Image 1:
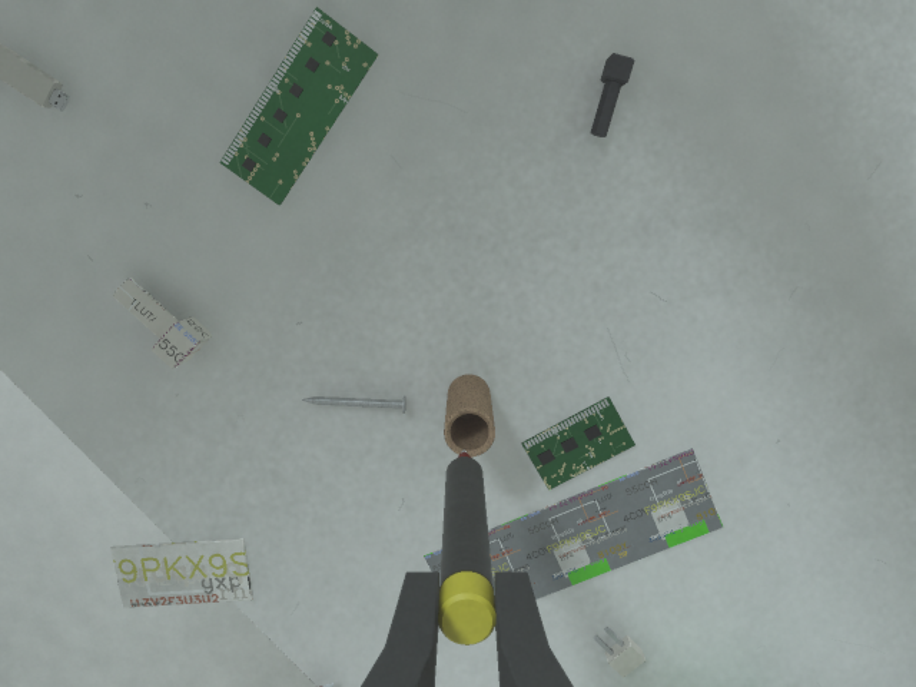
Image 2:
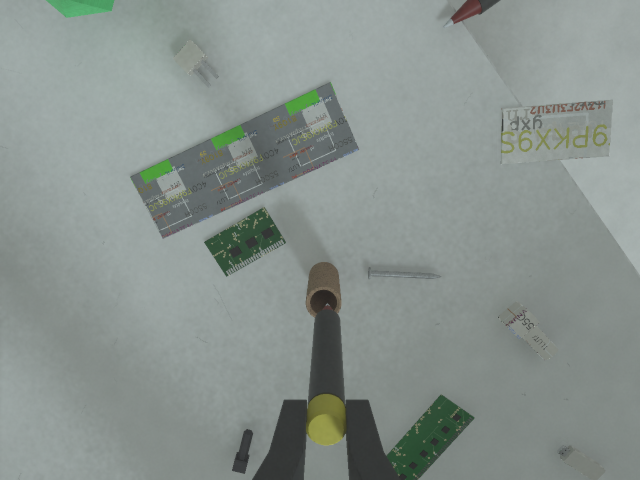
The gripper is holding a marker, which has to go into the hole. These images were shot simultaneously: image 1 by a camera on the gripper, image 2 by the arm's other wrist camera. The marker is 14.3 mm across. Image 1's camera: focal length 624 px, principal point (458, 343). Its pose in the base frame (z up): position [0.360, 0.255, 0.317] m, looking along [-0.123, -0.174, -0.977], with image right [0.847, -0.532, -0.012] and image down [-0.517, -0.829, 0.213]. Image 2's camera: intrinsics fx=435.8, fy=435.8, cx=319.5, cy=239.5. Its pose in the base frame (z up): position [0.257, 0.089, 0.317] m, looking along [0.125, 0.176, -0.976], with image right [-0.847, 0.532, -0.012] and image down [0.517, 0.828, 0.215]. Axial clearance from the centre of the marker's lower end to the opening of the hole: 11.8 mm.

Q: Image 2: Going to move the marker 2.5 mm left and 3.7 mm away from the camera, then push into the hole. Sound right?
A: Yes. It's already straight, so go ahead.
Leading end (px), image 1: (464, 451)
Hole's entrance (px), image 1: (469, 433)
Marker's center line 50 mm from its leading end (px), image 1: (464, 504)
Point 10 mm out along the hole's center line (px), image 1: (469, 441)
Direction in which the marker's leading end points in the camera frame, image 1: [0.00, -0.19, 0.98]
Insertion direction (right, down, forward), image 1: [0.01, -0.21, 0.98]
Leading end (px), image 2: (327, 304)
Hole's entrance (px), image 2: (323, 303)
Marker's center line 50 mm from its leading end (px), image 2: (327, 343)
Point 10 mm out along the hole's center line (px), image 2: (323, 309)
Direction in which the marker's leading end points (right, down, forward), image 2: [0.02, -0.24, 0.97]
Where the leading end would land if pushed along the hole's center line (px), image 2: (327, 297)
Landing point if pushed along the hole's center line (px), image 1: (464, 441)
